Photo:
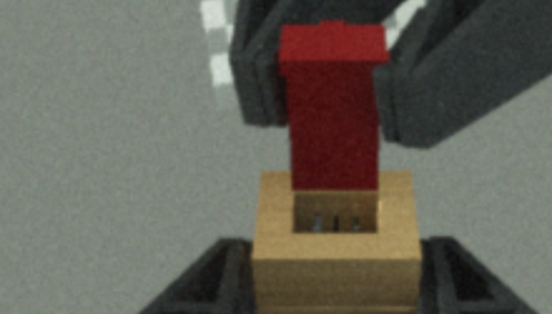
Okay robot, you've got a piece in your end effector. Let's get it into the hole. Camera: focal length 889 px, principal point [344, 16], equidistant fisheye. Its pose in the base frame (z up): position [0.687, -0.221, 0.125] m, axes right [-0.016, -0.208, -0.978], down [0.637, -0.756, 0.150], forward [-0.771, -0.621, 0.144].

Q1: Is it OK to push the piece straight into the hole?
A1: Yes. It's lined up and straight, so slide it straight in.

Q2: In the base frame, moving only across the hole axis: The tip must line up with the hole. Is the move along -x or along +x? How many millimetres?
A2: 0 mm

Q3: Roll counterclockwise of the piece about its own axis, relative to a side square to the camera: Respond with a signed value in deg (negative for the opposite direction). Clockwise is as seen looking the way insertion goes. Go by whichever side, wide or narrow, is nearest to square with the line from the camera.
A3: 0

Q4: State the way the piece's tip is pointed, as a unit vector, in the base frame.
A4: [0.20, -0.96, 0.20]

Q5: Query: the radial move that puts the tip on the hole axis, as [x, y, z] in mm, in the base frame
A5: [0.0, 0.0, -0.2]

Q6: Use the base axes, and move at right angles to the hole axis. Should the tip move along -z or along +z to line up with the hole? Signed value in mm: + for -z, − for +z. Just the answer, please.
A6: 0

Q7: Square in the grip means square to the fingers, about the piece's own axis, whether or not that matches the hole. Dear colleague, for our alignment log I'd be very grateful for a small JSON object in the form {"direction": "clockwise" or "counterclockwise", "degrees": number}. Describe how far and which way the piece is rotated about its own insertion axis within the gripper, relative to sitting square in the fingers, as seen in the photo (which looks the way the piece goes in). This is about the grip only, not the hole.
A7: {"direction": "counterclockwise", "degrees": 24}

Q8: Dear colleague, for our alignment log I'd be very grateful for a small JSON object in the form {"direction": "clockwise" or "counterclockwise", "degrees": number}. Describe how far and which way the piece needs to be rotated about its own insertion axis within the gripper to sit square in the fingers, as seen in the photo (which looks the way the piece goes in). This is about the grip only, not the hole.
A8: {"direction": "clockwise", "degrees": 24}

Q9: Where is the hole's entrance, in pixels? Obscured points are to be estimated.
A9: [336, 212]

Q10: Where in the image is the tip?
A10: [334, 173]

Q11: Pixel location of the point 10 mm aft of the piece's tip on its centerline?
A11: [334, 106]

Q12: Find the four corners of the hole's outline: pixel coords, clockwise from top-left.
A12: [293, 192], [378, 191], [381, 233], [291, 233]

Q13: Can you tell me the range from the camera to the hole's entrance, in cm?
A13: 11.5 cm

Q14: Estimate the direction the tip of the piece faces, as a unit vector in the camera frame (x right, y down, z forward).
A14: [0.00, 0.88, 0.47]

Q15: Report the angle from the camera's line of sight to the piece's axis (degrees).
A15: 52

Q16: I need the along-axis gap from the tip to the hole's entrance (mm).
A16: 6

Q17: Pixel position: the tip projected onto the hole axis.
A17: [336, 173]

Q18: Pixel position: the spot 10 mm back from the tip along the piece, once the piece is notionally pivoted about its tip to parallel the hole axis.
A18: [334, 106]

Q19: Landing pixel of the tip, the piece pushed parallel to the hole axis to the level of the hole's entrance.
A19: [334, 212]
